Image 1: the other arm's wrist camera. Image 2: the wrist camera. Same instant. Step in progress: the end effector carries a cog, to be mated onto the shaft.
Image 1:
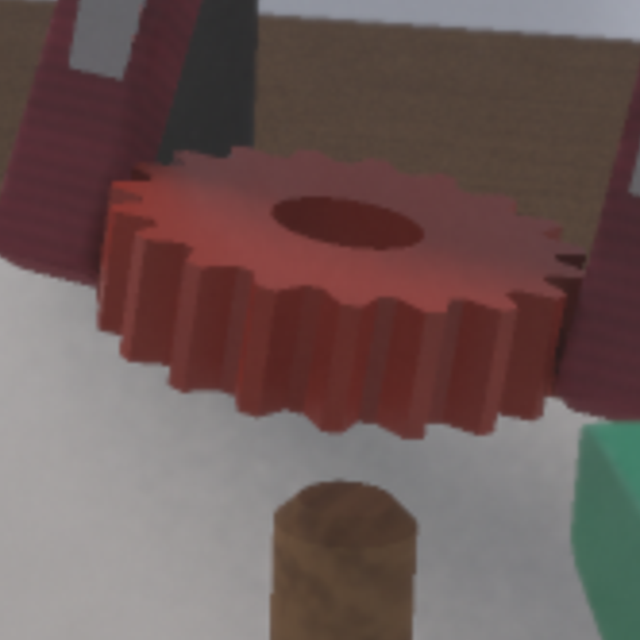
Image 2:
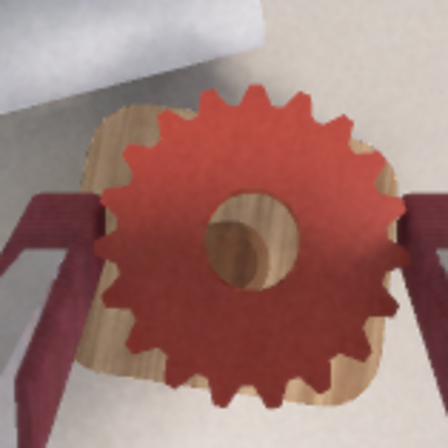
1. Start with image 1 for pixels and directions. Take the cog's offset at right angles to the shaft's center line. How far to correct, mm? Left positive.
-2.0 mm
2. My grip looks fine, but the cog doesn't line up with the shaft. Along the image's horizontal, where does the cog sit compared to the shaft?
To the left of it.
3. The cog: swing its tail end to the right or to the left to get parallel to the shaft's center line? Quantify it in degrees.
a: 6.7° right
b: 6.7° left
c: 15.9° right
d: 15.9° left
b
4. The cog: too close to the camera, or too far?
Too close
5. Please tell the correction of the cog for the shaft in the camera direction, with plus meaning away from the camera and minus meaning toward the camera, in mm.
+2.6 mm
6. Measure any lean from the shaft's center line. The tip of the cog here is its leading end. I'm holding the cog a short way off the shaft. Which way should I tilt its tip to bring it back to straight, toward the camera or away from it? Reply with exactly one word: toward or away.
toward
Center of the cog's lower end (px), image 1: x=328, y=339
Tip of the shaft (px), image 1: x=346, y=498
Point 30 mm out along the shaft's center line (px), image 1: x=360, y=145
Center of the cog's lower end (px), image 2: x=251, y=241
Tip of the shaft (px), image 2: x=230, y=262
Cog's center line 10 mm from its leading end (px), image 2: x=251, y=239
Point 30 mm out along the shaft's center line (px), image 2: x=258, y=268
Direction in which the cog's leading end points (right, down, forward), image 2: [0.00, 0.27, 0.96]
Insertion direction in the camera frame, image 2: [-0.13, 0.25, 0.96]
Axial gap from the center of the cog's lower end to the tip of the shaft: 14.5 mm
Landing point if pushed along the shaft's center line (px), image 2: x=239, y=241
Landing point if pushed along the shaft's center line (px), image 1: x=321, y=509
